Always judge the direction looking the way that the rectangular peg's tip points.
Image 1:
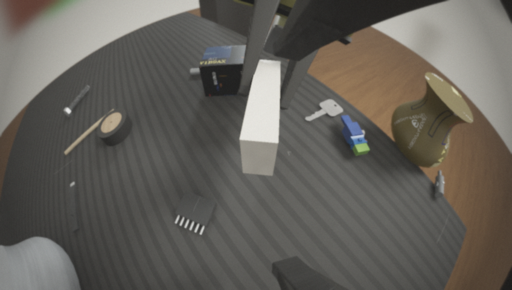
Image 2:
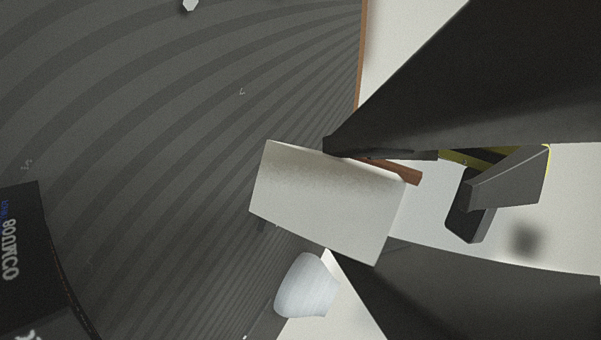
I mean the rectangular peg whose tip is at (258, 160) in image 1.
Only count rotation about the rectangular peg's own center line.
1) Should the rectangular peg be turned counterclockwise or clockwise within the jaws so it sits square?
Counterclockwise
